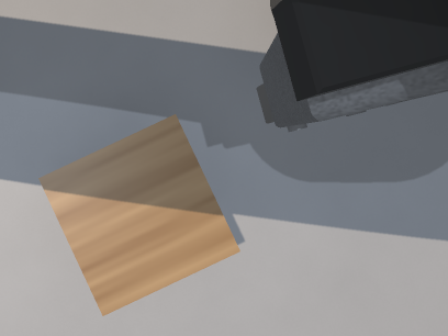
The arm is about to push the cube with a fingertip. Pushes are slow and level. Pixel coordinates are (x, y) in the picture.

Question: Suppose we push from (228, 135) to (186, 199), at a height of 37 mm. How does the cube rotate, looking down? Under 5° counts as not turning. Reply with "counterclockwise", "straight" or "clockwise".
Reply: clockwise
